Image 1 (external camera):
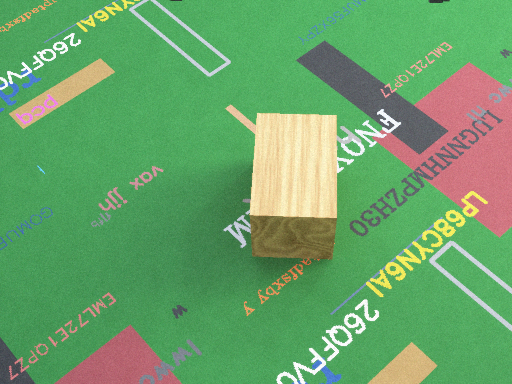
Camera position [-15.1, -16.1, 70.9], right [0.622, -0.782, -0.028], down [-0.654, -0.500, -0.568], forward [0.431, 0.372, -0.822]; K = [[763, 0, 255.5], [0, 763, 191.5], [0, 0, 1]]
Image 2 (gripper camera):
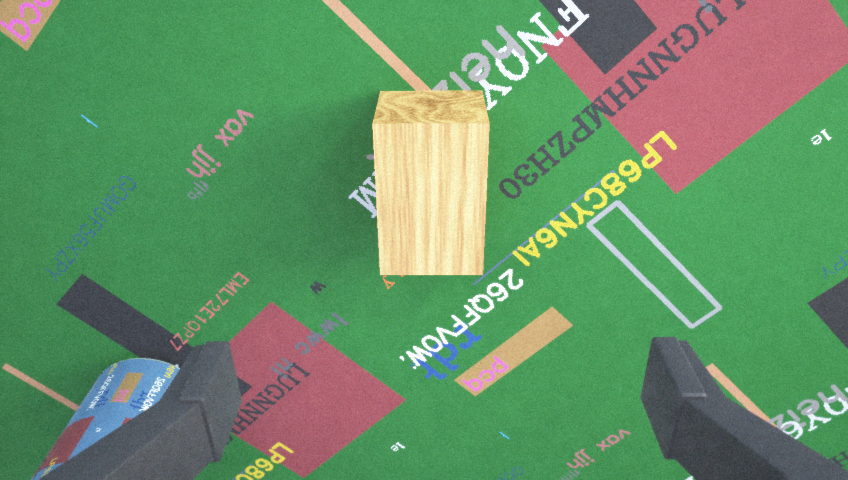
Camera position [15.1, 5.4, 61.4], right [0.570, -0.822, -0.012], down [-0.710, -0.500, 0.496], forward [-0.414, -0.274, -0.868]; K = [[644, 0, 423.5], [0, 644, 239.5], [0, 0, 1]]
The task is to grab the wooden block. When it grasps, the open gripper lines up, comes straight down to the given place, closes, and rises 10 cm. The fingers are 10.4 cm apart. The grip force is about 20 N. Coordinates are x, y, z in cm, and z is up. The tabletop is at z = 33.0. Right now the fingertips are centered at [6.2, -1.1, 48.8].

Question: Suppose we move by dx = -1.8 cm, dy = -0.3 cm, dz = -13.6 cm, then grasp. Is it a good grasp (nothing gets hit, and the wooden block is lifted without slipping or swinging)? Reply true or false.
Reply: true
